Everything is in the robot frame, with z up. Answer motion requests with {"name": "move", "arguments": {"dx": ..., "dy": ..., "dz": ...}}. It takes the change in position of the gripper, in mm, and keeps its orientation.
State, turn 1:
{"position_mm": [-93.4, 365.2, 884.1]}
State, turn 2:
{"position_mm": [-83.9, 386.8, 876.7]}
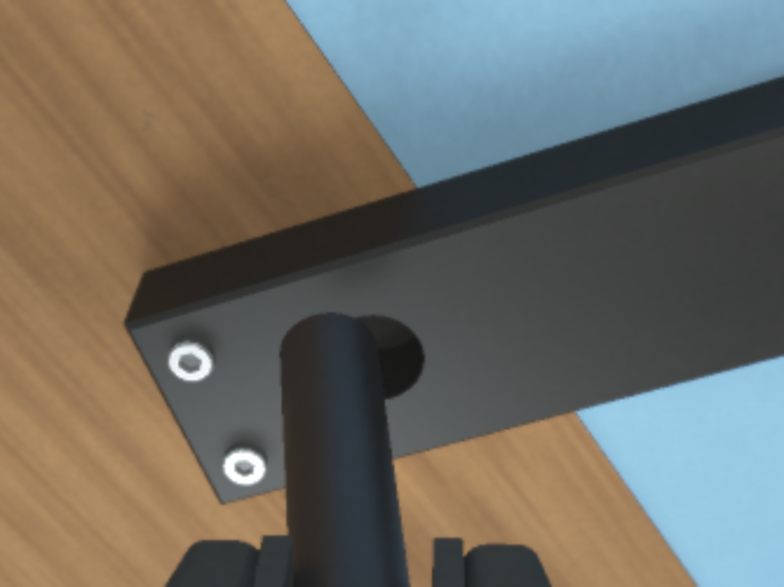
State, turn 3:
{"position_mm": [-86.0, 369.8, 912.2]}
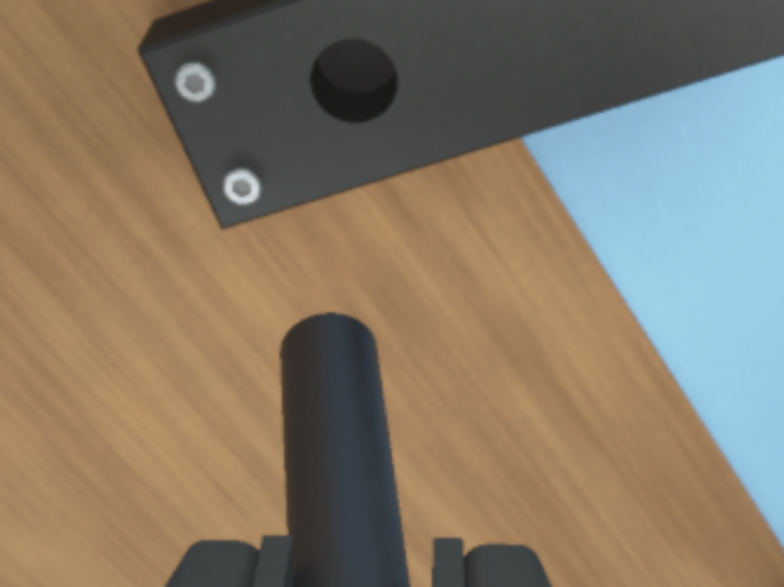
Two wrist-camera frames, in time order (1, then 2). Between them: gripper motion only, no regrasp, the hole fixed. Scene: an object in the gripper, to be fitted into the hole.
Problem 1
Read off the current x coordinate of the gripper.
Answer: -86.0 mm

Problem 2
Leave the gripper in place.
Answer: {"name": "move", "arguments": {"dx": 0.0, "dy": 0.0, "dz": 0.0}}
